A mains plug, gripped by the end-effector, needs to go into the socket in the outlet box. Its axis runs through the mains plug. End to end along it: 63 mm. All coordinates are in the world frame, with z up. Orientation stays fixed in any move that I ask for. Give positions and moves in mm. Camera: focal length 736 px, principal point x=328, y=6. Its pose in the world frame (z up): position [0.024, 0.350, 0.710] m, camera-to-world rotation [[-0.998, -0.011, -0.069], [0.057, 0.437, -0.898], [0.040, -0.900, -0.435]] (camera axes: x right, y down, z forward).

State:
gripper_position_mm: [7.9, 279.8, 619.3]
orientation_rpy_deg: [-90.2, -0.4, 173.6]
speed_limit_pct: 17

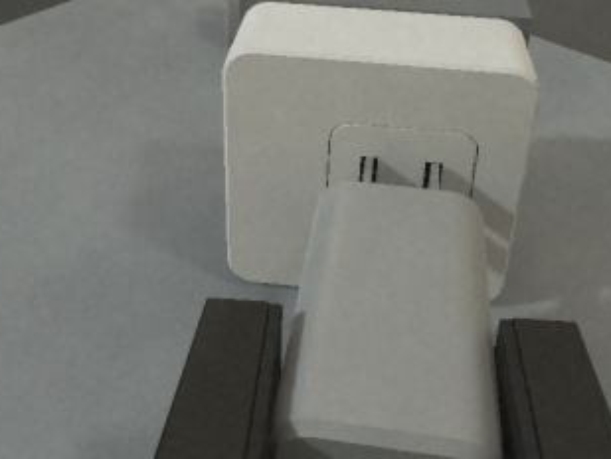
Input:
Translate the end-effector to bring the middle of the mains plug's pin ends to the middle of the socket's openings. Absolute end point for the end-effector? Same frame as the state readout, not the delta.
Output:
[7.9, 279.4, 617.8]
